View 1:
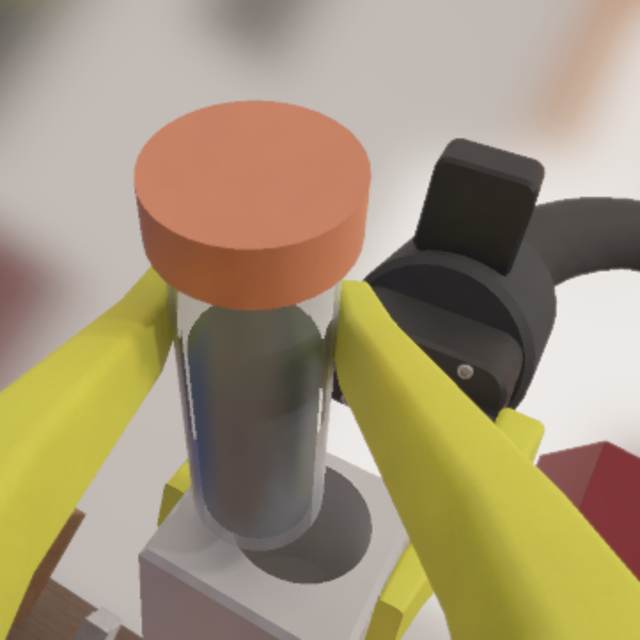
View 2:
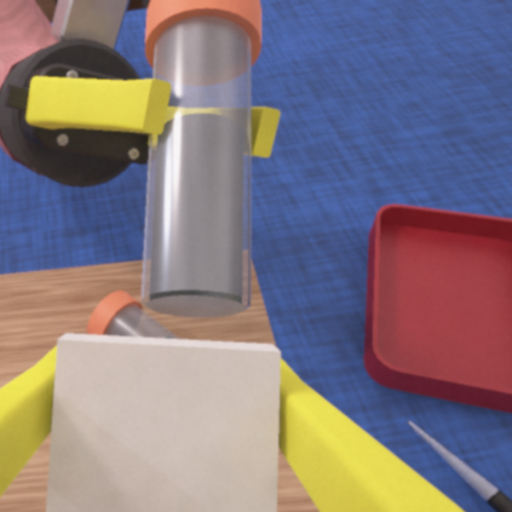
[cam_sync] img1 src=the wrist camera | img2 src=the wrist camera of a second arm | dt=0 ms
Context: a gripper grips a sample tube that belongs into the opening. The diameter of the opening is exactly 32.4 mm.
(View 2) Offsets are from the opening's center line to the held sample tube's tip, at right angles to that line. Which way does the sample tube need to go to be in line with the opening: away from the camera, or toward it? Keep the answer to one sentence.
It needs to go toward the camera.
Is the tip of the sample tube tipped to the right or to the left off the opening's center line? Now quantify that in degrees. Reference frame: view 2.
0°
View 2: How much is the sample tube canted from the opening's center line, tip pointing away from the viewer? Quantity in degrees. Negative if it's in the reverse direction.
-8
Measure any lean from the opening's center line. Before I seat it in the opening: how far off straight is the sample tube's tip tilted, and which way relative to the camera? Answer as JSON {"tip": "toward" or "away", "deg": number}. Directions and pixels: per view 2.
{"tip": "toward", "deg": 8}
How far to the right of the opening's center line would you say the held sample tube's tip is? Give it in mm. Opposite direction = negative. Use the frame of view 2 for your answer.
8.9
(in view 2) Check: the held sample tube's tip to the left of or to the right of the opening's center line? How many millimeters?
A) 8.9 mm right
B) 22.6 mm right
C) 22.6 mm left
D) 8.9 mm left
A
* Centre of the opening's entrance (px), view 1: (300, 517)
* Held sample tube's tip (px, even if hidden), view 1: (257, 489)
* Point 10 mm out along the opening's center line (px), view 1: (304, 489)
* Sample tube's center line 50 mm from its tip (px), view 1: (254, 345)
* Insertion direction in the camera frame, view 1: [-0.02, 0.82, 0.57]
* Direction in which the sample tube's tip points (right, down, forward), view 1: [0.05, 0.74, 0.67]
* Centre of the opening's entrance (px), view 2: (159, 340)
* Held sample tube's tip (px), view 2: (195, 307)
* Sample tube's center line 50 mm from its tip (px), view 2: (199, 137)
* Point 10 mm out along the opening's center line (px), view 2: (161, 301)
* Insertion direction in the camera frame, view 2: [-0.05, 0.99, -0.11]
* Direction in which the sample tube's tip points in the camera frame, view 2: [-0.06, 0.97, -0.25]
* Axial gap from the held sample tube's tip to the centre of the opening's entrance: 9.2 mm
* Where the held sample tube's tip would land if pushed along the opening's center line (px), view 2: (193, 342)
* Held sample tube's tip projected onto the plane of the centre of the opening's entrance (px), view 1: (255, 514)
